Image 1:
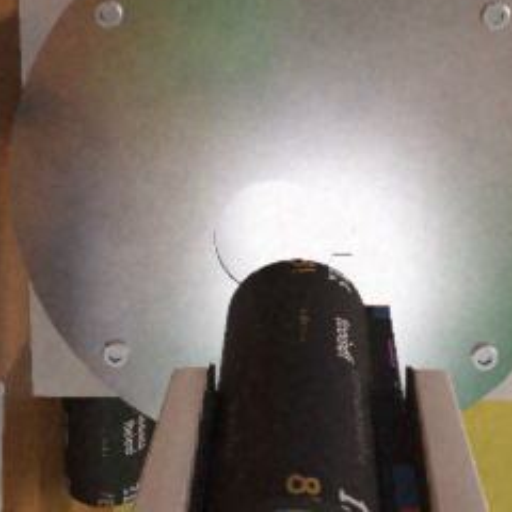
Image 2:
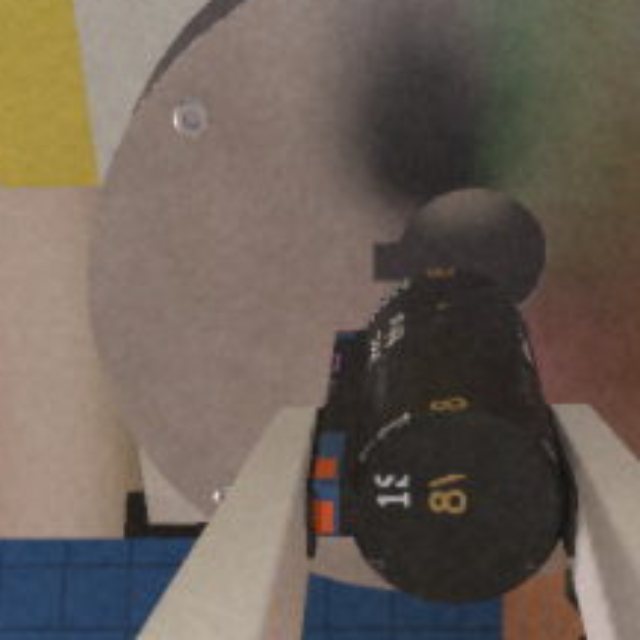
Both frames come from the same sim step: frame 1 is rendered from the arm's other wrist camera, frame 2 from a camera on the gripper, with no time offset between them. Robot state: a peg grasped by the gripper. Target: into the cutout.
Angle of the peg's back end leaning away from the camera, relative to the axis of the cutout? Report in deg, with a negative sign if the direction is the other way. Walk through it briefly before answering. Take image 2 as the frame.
If it were straight, the peg would be seen about 29° from end-on
It's seen about 20° from end-on
Its back end leans 29 - 20 = 9° nearer to the camera, so its tip points further from the camera
Answer: -9
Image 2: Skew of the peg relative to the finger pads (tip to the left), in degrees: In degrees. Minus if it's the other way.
-1
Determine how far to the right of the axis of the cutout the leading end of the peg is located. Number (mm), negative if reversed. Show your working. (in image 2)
Tip at [446, 347], cutout at [471, 261]
Gap along the axis ≈ 34.0 mm
Pushed straight in, it lands at [440, 253]
Its miss has a component of 30.2 px to the left
Scale that way ≈ 5.67 px/mm
Offset = 30.2 / 5.67 = 5.3 mm
Answer: -5.3
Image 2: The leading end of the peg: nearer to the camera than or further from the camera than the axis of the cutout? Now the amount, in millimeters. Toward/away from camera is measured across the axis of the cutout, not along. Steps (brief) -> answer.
Image 2: tip at [446, 347], cutout at [471, 261]
Image 1: tip at [296, 316], cutout at [274, 239]
Let g be the gap along the axis, d the offset away from image 2's camera, and s the offset to the right in image 2
s ≈ -5.3 mm
In image 2 it looks 12.6 mm out along the axis: 0.43 g + 0.9 d + 0.02 s = 12.6
In image 1 it looks 13.6 mm out along the axis: 0.37 g - 0.91 d + 0.19 s = 13.6
Solving: g = 34.1 mm, d = -2.2 mm
Answer: nearer, 2.2 mm
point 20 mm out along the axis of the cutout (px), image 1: [270, 277]
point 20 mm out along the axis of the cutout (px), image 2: [476, 313]
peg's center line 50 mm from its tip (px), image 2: [455, 487]
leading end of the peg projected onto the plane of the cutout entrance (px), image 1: [299, 245]
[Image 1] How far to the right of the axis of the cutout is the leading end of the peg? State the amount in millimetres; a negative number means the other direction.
5.6
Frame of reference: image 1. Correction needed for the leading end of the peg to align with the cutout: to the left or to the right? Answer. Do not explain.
left
